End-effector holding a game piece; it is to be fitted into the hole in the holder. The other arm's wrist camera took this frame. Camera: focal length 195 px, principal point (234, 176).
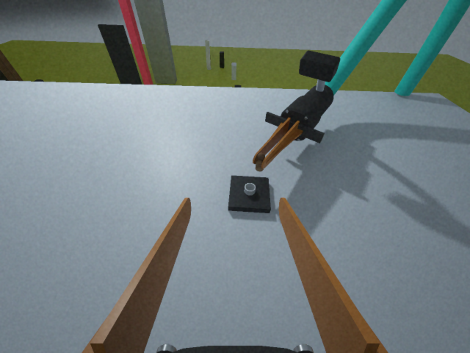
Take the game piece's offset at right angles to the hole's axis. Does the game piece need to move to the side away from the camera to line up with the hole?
No

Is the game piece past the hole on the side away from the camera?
Yes

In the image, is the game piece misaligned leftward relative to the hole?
No
